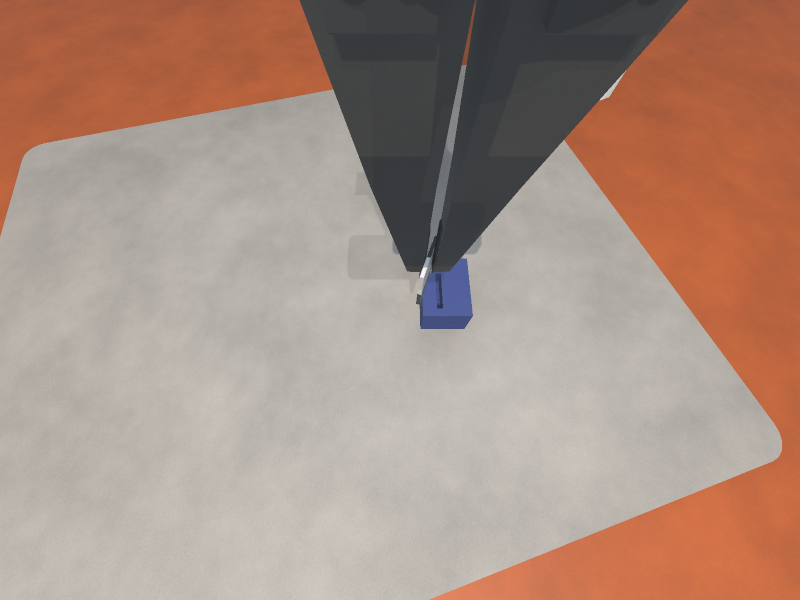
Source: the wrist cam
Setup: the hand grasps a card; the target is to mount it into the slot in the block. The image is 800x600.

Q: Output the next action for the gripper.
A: Twist the card 19° anticlockwise, as seen from its rear end. Shift the card 9.5 mm to the right and 13.5 mm further from the camera. Then guide it straight in.
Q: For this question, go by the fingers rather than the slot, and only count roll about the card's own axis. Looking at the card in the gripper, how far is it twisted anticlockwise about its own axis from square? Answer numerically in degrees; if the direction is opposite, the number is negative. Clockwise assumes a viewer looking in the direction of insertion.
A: -19
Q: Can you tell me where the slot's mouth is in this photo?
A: (439, 290)
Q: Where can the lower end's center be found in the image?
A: (424, 285)
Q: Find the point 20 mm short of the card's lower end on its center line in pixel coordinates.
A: (427, 268)
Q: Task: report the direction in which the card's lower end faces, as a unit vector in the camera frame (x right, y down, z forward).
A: [0.00, 0.39, 0.92]
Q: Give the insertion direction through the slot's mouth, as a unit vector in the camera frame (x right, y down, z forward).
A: [0.00, 0.39, 0.92]
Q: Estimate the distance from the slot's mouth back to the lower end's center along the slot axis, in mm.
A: 28.8
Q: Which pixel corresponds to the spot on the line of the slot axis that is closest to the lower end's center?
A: (445, 269)
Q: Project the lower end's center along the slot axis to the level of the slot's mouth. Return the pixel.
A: (420, 305)
